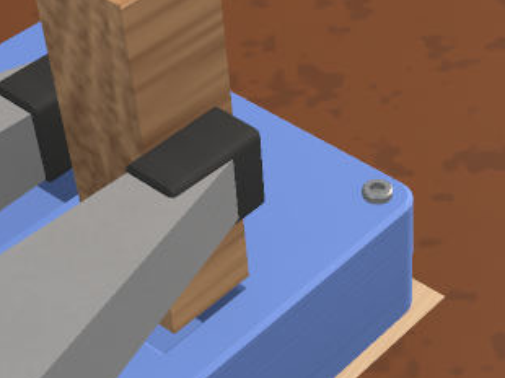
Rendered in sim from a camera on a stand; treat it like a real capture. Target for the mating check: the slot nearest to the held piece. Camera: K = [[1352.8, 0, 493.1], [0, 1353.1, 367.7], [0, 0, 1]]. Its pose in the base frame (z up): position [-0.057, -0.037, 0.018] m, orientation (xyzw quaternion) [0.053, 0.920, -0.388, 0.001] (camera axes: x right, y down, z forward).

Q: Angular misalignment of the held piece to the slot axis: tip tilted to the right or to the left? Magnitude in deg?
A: Left, 1°
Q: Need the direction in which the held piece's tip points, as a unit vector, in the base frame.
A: [0.10, -0.07, -0.99]
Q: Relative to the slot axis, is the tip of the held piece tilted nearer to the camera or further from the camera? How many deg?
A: Nearer, 1°
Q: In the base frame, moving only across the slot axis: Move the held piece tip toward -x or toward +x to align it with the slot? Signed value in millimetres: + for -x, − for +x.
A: -1.9
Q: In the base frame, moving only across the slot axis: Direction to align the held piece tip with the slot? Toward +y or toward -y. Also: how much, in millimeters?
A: +y, 0.3 mm
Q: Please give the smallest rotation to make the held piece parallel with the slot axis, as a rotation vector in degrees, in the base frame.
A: [-1, 0, 0]
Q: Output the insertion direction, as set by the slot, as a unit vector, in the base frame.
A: [0.09, -0.08, -0.99]
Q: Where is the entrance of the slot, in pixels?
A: (163, 294)
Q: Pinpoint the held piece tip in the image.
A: (174, 282)
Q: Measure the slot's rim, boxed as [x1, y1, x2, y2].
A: [83, 240, 241, 351]
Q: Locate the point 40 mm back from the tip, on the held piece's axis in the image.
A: (138, 54)
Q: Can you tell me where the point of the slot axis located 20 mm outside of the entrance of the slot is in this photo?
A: (144, 192)
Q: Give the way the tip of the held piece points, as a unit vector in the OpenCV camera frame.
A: [-0.06, 0.67, 0.74]
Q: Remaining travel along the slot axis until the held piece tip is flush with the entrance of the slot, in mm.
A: 2.1 mm
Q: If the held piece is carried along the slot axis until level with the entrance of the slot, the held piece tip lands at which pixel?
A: (176, 292)
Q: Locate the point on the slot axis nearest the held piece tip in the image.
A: (161, 284)
